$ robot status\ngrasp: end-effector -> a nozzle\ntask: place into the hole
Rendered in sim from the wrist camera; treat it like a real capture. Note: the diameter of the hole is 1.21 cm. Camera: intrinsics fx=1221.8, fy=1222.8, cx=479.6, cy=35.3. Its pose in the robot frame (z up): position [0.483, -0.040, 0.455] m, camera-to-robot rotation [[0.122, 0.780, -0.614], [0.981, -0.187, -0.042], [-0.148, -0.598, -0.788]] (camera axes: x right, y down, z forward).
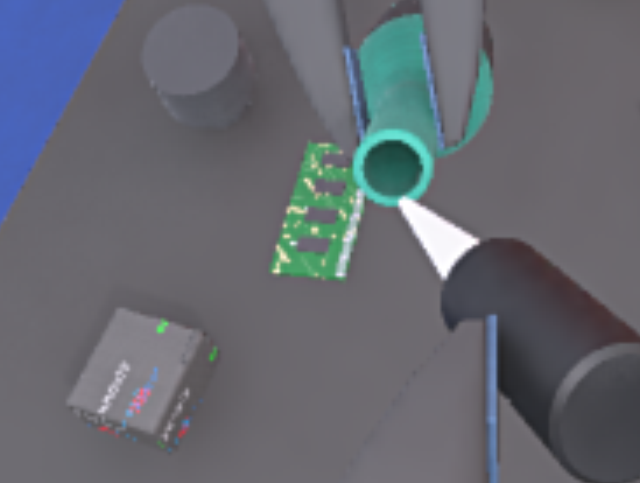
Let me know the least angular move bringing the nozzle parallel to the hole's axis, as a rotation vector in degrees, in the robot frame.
[13, -4, -14]
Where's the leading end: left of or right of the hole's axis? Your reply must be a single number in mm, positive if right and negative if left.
4.3
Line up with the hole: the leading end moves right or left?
Left
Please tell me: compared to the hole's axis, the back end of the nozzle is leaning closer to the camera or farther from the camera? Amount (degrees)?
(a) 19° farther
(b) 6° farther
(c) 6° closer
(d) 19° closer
c
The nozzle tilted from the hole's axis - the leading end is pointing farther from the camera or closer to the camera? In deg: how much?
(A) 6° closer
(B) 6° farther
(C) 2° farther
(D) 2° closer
B
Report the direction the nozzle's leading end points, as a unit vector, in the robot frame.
[-0.72, -0.33, -0.61]
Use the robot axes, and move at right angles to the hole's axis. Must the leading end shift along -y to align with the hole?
Yes
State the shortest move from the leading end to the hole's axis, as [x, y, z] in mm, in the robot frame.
[-4.0, -1.8, 4.1]
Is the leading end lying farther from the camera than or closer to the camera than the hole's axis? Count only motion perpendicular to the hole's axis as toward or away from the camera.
Farther
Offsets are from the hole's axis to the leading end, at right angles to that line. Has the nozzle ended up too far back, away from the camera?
Yes
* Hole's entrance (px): [392, 168]
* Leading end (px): [404, 203]
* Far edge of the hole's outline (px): [384, 196]
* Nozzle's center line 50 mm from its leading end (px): [488, 286]
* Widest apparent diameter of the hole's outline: 60 px
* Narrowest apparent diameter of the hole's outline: 58 px
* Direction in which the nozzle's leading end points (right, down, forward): [-0.32, -0.13, 0.94]
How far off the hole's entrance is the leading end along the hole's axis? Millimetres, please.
Can't tell exactly from this far: probably 0 to 13 mm. A closer look would help.
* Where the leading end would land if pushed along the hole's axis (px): [406, 194]
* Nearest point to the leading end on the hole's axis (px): [389, 176]
